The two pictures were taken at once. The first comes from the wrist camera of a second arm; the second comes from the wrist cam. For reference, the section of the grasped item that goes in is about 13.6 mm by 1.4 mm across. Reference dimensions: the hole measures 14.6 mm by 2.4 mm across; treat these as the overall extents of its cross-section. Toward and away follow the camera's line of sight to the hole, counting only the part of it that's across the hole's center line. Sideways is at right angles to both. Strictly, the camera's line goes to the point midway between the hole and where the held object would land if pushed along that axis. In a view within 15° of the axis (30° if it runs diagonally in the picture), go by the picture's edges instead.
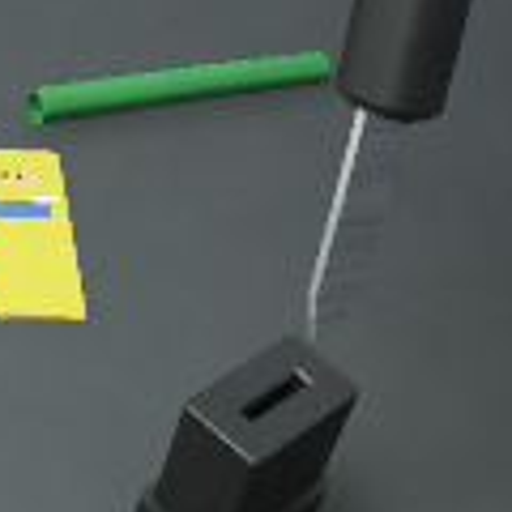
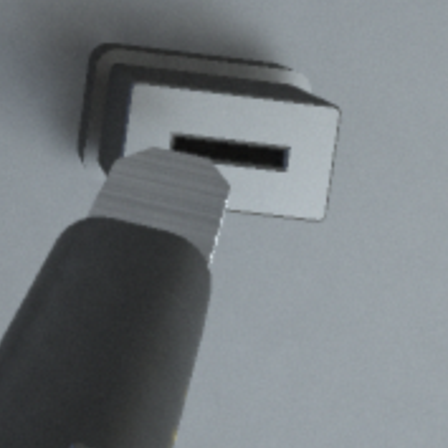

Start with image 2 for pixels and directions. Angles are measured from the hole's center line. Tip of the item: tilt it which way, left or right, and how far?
16.8° to the left

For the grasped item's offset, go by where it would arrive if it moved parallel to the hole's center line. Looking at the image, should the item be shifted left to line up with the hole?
No

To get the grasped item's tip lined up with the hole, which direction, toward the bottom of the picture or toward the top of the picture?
Down

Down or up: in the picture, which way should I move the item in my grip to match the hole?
down

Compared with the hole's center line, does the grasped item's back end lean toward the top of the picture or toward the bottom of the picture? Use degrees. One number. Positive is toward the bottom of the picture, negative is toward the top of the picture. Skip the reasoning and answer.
10.4

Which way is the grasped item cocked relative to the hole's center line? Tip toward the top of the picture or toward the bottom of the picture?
Up

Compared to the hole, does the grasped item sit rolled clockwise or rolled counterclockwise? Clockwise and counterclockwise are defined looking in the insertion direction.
Clockwise

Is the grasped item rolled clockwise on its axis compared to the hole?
Yes
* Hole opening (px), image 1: (275, 395)
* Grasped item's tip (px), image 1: (322, 335)
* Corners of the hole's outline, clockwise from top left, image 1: (240, 409), (298, 371), (309, 380), (252, 419)
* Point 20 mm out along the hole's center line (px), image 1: (312, 300)
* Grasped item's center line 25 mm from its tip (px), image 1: (365, 184)
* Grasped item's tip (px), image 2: (181, 155)
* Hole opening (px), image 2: (229, 152)
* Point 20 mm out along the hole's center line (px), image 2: (264, 181)
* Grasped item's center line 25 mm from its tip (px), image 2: (149, 236)
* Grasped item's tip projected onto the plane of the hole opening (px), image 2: (169, 143)
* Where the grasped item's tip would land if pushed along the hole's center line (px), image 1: (306, 375)

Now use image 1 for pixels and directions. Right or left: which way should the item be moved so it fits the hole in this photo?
left

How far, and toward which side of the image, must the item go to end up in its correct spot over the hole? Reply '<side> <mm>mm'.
left 3mm
